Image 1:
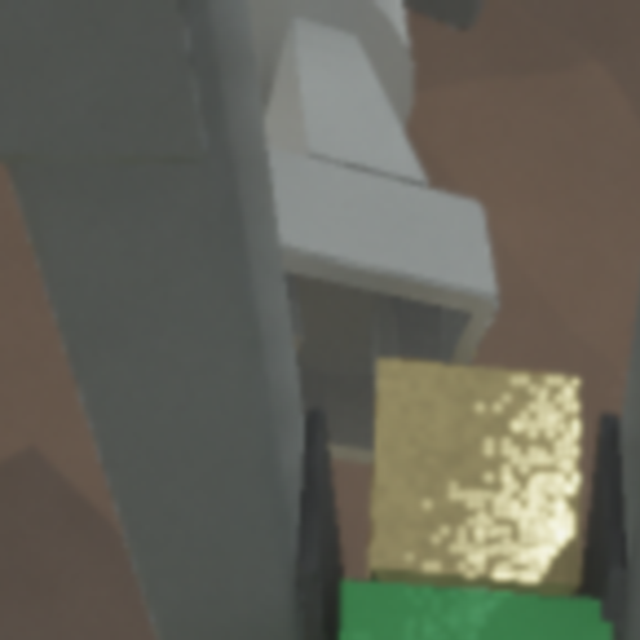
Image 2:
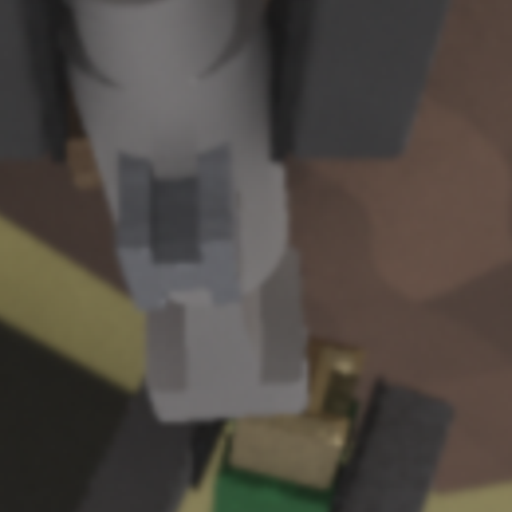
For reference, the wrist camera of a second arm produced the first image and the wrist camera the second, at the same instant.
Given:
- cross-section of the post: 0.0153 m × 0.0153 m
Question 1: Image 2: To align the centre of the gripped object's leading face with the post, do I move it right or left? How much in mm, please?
right, 10 mm
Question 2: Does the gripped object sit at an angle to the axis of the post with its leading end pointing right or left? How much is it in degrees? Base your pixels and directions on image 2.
right, 9 degrees
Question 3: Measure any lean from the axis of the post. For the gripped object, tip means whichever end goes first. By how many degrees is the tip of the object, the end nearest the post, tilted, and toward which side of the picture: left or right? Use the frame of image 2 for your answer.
9° to the right
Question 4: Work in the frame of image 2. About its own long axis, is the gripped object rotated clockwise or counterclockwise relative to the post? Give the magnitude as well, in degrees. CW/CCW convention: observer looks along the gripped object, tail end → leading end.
counterclockwise, 16 degrees
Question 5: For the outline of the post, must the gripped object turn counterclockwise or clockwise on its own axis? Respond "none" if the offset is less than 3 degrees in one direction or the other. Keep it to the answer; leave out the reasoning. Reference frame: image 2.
clockwise
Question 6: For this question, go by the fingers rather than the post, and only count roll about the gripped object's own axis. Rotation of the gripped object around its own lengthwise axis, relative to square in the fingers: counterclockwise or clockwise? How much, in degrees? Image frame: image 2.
0 degrees
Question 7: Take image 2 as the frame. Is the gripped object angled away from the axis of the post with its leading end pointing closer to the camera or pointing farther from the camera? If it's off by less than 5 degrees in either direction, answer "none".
none
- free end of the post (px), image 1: (468, 419)
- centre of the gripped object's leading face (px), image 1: (342, 371)
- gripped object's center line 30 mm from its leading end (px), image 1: (302, 76)
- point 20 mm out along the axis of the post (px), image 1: (472, 218)
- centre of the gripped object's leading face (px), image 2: (230, 351)
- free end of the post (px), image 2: (303, 377)
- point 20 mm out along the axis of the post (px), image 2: (319, 308)
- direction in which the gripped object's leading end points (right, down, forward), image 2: [0.12, 0.40, 0.91]
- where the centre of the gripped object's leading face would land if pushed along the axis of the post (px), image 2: (229, 361)
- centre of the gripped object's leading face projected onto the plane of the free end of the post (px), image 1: (340, 403)
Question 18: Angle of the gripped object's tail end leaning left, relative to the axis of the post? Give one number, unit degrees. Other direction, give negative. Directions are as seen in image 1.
9
